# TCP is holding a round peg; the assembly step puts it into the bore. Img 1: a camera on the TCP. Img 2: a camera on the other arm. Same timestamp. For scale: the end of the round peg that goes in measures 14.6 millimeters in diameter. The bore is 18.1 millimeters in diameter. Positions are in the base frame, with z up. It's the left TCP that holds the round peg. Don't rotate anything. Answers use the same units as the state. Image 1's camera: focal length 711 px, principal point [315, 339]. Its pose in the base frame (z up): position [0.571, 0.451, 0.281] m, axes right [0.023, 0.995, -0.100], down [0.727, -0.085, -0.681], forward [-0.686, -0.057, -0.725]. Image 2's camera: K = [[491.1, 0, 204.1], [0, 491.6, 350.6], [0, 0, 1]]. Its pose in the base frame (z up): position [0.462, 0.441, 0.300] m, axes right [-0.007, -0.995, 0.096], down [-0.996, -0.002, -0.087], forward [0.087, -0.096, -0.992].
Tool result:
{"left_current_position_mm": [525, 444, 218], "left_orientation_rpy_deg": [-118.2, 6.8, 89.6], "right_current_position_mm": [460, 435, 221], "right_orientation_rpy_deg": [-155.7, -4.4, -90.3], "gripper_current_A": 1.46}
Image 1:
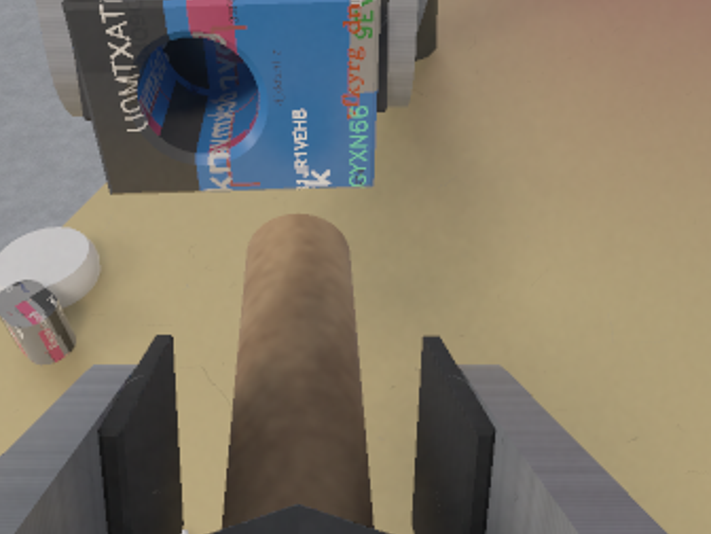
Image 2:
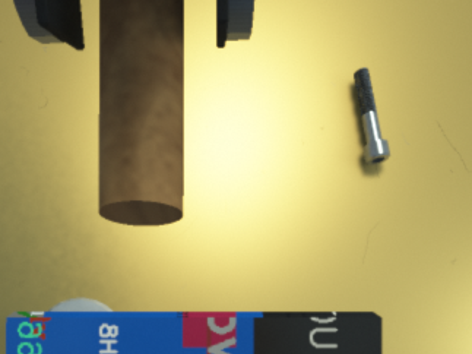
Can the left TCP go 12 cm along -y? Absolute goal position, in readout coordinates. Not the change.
[525, 324, 218]
